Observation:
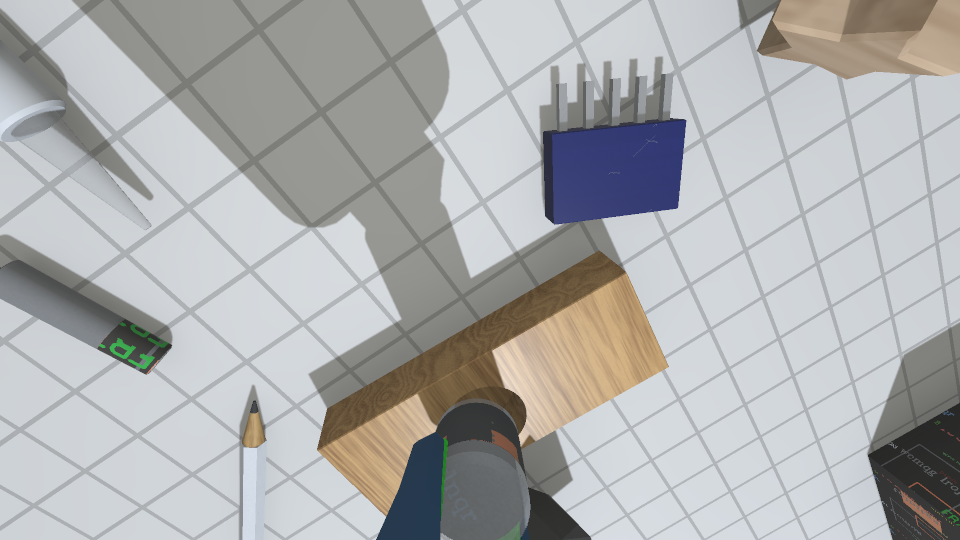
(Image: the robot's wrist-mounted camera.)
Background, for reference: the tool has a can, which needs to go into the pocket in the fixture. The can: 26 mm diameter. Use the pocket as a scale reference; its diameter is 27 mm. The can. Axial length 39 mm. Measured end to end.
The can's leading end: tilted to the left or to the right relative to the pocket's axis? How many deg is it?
Right, 6 deg

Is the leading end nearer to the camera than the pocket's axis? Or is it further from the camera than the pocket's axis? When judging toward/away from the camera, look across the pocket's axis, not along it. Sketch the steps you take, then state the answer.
Leading end at [476, 436], pocket at [487, 420]
Gap along the axis ≈ 6.8 mm
Pushed straight in, it lands at [473, 421]
Its miss has a component of 2.0 px nearer to the camera
Scale that way ≈ 2.37 px/mm
Offset = 2.0 / 2.37 = 0.8 mm
Answer: Nearer

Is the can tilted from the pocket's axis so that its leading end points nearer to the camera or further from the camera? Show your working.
If it were straight, the can would be seen about 44° from end-on
It's seen about 24° from end-on
Its rear end leans 44 - 24 = 20° nearer to the camera, so its leading end points further from the camera
Answer: Further

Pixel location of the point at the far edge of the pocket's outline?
[493, 450]

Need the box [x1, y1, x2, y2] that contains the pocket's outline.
[446, 386, 526, 452]

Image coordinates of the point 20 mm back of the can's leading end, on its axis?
[475, 468]

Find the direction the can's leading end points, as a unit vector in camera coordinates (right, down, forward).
[0.01, -0.05, 1.00]

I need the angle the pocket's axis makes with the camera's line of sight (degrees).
42 deg
